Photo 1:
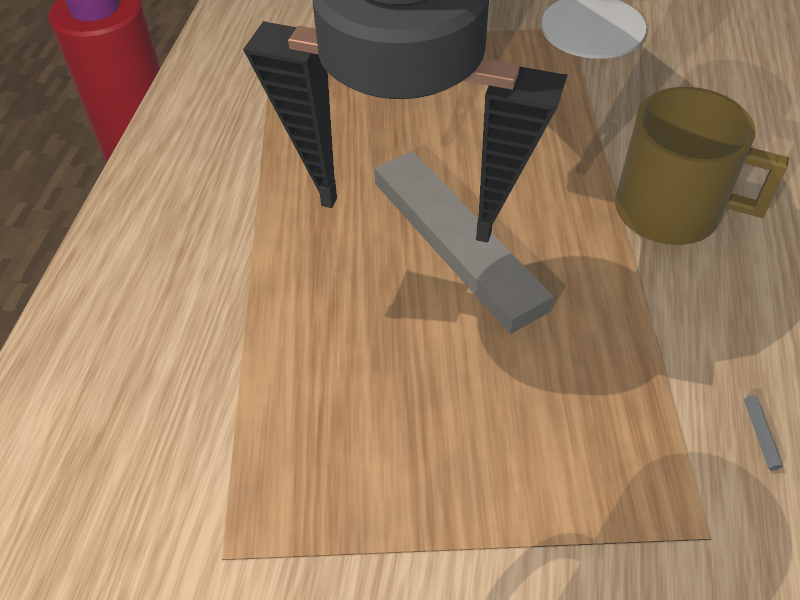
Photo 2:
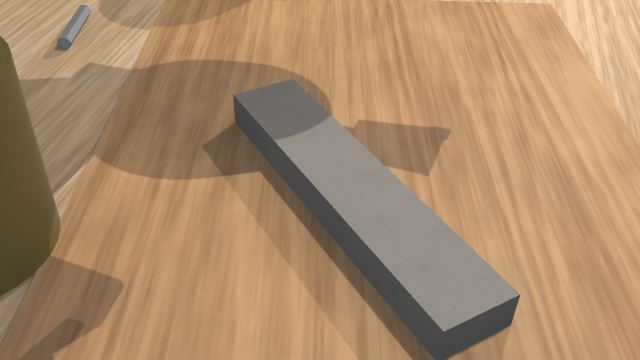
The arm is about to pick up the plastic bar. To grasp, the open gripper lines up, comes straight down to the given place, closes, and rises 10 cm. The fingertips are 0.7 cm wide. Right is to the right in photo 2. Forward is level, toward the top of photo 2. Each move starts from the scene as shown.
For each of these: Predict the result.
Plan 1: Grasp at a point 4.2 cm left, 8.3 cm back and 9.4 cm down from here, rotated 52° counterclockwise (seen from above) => The fingers miss it, and close on air.
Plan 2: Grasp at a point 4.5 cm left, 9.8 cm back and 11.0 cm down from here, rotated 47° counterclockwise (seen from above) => It's held firmly, and lifts cleanly.
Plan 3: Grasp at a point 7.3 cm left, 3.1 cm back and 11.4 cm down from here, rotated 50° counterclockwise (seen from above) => It's held firmly, and lifts cleanly.
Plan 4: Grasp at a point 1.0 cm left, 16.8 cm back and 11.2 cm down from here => A finger catches its edge, and pushes it aside.
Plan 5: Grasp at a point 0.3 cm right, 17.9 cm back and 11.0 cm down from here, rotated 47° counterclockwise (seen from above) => The fingers miss it, and close on air.
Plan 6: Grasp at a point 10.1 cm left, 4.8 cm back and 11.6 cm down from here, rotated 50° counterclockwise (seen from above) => A finger hits the plastic bar on the way in.
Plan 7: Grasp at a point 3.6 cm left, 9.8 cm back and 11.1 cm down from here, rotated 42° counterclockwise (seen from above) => It's held firmly, and lifts cleanly.
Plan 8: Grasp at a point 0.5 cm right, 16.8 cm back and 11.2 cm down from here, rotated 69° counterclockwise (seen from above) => It slips out as the fingers close.
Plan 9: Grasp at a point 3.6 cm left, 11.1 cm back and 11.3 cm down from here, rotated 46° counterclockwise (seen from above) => It's held firmly, and lifts cleanly.
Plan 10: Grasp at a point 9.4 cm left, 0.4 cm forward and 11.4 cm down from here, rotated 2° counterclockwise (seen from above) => A finger catches its edge, and pushes it aside.
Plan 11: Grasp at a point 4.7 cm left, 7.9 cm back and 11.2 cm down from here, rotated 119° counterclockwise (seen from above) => A finger hits the plastic bar on the way in.
